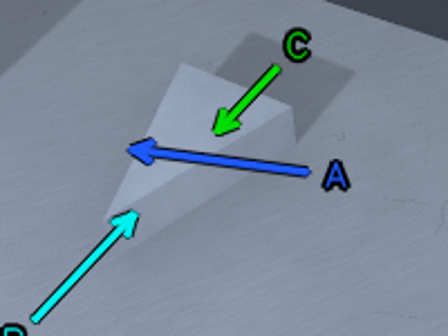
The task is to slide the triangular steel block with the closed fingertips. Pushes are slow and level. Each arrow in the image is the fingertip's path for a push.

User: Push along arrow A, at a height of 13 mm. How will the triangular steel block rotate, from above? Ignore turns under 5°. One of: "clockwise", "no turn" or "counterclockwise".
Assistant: clockwise
